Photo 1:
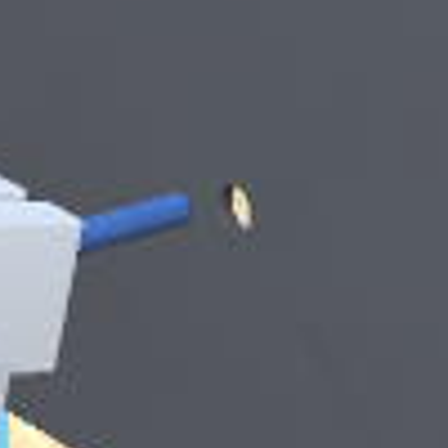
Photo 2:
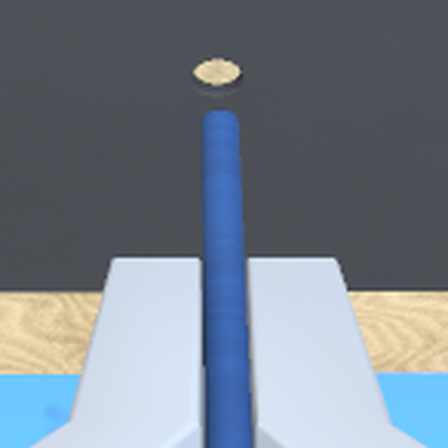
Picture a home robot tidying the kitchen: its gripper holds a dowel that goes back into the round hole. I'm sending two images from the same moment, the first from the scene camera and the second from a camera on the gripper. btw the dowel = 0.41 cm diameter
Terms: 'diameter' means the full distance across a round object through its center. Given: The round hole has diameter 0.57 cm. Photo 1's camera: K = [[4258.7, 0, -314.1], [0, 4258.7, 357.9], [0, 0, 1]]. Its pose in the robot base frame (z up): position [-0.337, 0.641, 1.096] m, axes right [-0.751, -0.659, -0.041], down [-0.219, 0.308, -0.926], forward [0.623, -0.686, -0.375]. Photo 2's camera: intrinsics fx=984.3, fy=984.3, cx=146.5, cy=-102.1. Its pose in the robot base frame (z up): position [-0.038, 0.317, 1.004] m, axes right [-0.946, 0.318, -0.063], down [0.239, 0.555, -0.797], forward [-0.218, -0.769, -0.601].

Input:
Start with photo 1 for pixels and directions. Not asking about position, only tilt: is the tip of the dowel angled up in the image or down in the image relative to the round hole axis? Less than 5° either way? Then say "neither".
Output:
neither

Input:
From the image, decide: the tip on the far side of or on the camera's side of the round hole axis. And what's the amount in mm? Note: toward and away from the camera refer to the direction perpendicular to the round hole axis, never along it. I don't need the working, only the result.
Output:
1 mm to the camera's side
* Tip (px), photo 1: [186, 207]
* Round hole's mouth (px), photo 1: [234, 208]
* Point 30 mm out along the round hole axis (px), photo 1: [21, 259]
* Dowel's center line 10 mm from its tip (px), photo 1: [115, 228]
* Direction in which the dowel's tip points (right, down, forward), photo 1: [0.88, -0.25, 0.40]
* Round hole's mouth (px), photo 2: [217, 78]
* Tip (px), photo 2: [219, 116]
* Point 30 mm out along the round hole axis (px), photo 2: [225, 325]
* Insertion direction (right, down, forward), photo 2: [0.03, -0.60, 0.80]
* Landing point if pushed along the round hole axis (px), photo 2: [217, 69]
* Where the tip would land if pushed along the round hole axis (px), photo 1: [234, 196]
